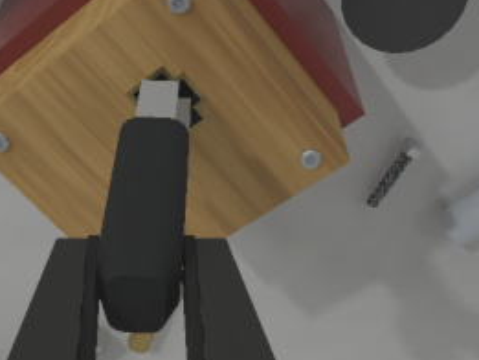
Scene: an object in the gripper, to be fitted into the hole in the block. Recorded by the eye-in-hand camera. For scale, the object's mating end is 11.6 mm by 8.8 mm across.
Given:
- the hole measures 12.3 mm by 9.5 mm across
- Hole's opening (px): (168, 106)
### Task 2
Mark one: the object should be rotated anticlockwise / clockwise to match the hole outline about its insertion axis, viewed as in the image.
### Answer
anticlockwise
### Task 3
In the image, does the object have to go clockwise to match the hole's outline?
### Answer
No.
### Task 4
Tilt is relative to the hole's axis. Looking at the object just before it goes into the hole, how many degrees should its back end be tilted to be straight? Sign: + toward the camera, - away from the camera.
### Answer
+2.4°
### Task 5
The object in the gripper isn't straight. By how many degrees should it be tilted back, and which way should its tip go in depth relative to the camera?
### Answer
2.4°, tip away from the camera
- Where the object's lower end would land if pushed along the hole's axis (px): (161, 93)
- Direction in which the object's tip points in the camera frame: [0.08, -0.59, 0.80]
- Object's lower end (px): (159, 108)
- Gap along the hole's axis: 6 mm
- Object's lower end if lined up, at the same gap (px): (166, 122)
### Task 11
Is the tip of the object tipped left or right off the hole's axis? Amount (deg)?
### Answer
Right, 0.6 deg
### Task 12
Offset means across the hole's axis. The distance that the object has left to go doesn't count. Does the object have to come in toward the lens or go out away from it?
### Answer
out
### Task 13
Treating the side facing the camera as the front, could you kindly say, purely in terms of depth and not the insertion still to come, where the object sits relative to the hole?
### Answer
In front of it
